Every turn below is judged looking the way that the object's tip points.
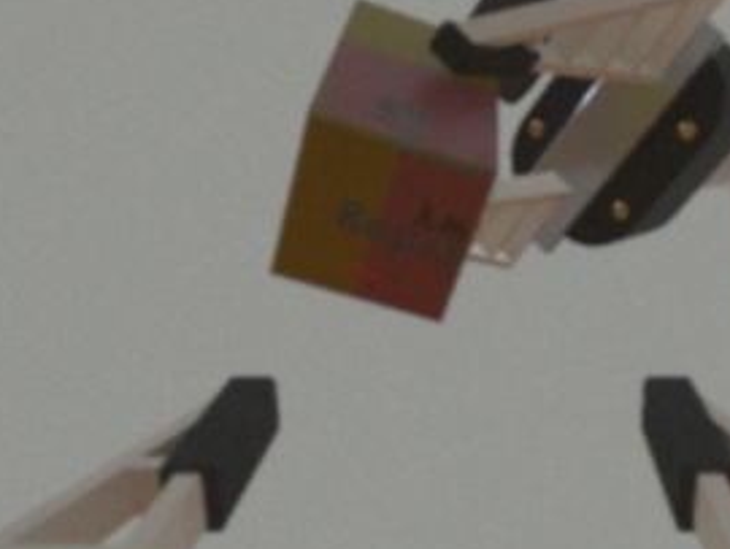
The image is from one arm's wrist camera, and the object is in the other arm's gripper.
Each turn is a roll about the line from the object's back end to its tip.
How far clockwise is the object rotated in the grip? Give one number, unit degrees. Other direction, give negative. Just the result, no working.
+14

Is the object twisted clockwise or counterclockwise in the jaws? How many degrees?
Clockwise, 14 degrees
